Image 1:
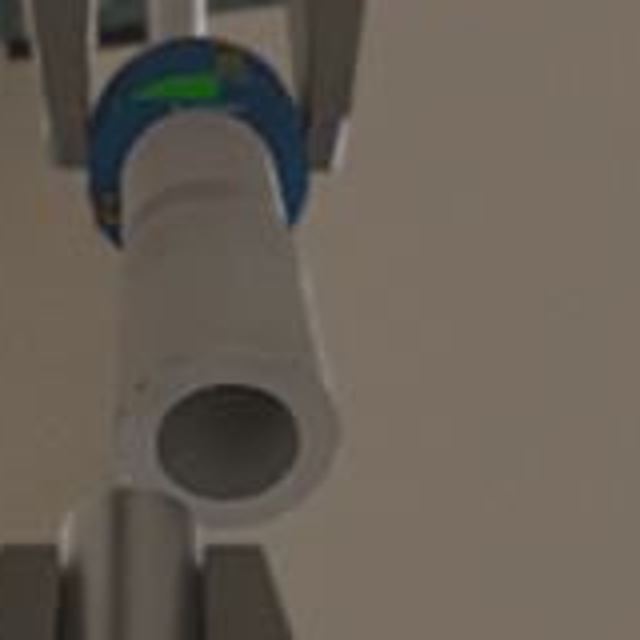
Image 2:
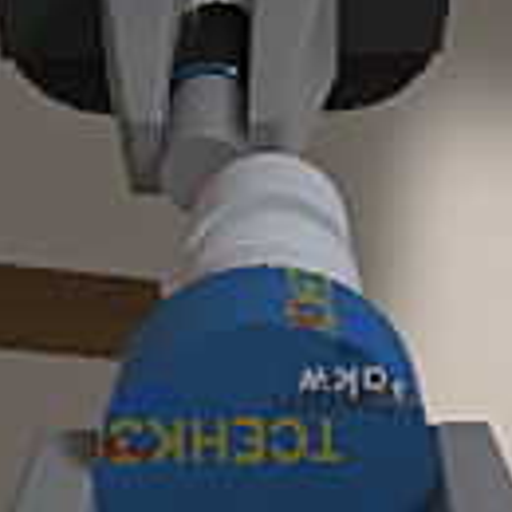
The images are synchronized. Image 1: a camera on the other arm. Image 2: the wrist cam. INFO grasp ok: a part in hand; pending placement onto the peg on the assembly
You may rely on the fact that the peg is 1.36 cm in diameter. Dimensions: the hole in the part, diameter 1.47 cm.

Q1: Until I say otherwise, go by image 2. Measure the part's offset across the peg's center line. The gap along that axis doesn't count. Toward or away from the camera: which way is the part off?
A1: Away from the camera
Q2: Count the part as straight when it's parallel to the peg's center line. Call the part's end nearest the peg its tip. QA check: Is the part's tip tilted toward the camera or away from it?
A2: The tip is tilted 12° away from the camera.
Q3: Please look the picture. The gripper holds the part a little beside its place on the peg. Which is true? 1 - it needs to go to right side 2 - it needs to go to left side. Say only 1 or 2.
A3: 2
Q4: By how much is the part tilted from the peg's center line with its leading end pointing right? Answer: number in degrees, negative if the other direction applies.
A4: 1
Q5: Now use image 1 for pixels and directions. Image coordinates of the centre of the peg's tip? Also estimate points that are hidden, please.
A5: (131, 531)
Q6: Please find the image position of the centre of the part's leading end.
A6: (227, 444)
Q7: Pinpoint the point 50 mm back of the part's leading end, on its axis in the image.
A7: (202, 221)
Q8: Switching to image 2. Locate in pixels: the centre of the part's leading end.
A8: (269, 227)
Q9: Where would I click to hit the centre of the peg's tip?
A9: (204, 177)
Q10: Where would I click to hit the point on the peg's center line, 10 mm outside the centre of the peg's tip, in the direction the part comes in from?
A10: (201, 208)
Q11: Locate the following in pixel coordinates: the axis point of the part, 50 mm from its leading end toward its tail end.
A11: (267, 361)
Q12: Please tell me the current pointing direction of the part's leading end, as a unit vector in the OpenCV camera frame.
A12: [0.02, -0.31, 0.95]
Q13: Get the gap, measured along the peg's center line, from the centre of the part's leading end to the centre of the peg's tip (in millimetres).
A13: 7 mm
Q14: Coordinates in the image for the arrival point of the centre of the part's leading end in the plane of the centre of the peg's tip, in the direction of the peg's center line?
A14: (269, 205)
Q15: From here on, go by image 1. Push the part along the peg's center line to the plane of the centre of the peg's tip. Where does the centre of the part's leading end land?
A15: (231, 499)
